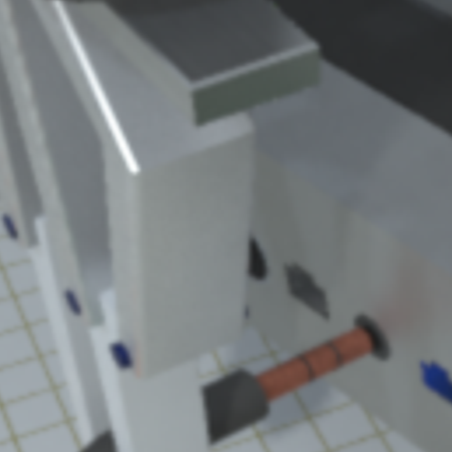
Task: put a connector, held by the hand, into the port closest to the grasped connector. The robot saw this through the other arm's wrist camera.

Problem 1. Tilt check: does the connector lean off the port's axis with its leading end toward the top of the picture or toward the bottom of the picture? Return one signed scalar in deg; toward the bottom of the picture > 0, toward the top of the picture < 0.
6
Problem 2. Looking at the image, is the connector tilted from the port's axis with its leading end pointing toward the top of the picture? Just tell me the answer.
no
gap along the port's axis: 0.17 cm
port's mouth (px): [372, 337]
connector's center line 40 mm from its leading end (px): [211, 413]
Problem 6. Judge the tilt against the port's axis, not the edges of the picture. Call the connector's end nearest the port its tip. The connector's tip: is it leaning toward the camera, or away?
away
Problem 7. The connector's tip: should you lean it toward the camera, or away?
toward
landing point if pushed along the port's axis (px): [370, 335]
